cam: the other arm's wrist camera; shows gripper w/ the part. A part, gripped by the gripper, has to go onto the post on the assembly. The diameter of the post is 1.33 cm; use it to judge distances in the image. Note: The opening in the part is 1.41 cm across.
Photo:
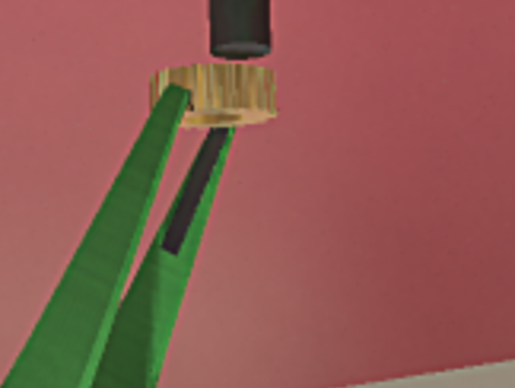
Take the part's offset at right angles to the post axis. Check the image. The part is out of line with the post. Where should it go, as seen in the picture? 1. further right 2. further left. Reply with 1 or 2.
1

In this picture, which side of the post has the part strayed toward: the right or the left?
It has strayed toward the left.

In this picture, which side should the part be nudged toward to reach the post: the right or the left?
It should be nudged toward the right.

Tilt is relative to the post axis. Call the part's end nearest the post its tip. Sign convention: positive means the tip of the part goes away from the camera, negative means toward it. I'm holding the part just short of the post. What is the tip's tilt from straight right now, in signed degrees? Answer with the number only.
-3

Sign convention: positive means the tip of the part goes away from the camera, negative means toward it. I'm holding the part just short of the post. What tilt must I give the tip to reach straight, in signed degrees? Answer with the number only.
3

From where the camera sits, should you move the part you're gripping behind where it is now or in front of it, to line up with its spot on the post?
In front

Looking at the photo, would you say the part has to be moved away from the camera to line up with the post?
No
